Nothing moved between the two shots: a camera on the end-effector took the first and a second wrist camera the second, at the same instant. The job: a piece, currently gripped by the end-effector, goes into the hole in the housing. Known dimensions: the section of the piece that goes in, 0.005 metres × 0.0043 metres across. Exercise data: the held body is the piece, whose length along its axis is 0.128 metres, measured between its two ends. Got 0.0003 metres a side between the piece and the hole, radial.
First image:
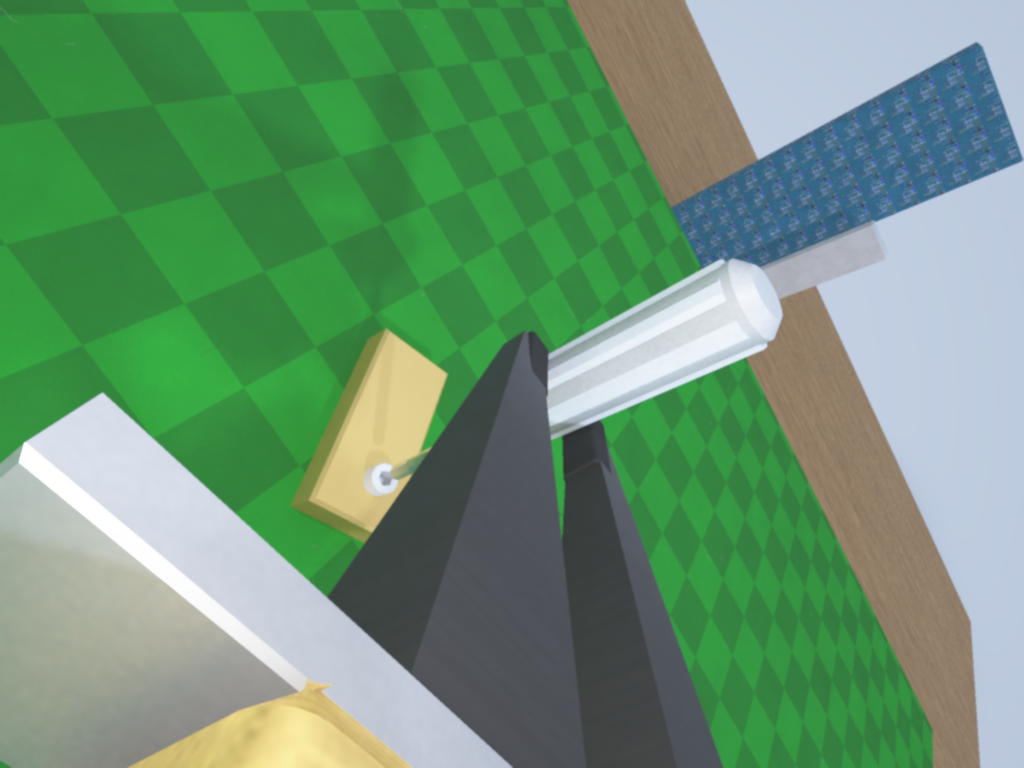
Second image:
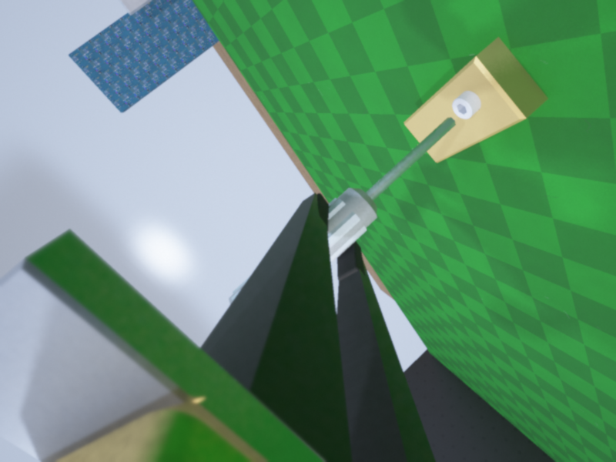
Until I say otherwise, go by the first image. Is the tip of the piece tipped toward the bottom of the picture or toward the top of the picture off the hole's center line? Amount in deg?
down, 6 degrees
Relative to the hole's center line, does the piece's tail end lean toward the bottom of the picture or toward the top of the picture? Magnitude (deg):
up, 6 degrees
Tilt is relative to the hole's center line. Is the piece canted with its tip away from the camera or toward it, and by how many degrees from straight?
Tip toward the camera, 3°
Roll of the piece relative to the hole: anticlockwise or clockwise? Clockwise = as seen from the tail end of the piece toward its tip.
clockwise
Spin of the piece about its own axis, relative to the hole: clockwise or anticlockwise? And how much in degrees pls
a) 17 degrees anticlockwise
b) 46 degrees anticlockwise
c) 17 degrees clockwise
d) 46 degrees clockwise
c
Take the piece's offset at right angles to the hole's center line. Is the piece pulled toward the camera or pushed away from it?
pulled
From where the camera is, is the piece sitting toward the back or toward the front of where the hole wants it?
front
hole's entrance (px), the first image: (385, 478)
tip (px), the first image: (395, 473)
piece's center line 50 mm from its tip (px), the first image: (497, 423)
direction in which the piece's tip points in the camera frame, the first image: [-0.69, 0.36, 0.62]
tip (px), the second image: (452, 120)
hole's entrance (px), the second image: (461, 109)
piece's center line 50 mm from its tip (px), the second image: (369, 196)
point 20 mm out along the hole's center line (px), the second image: (429, 137)
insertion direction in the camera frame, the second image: [0.75, -0.65, 0.12]
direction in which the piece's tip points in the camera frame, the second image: [0.74, -0.68, 0.01]
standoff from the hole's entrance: 7.1 mm
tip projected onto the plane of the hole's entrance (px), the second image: (463, 111)
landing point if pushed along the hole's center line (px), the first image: (383, 477)
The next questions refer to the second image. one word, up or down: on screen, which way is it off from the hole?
down
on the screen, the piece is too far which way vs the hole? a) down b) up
a
